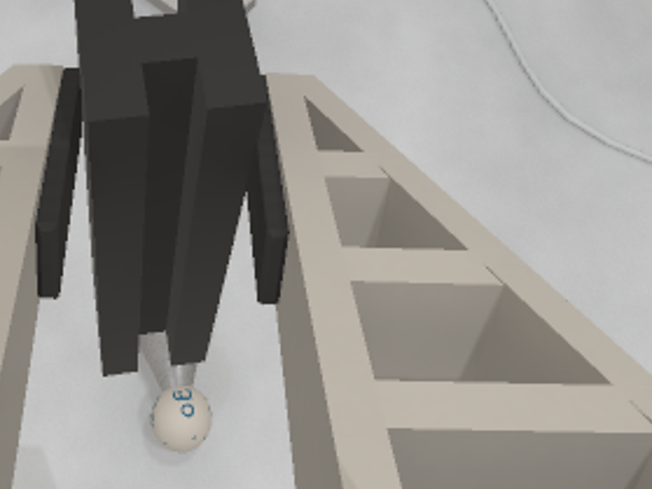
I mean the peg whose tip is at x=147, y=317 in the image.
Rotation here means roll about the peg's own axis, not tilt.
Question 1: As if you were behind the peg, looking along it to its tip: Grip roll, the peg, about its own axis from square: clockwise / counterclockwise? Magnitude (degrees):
9 deg counterclockwise
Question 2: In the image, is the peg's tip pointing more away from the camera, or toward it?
away
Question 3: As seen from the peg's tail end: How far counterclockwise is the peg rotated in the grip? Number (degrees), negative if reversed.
9
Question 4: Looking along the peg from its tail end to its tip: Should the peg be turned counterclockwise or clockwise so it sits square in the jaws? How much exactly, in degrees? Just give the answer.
9 deg clockwise
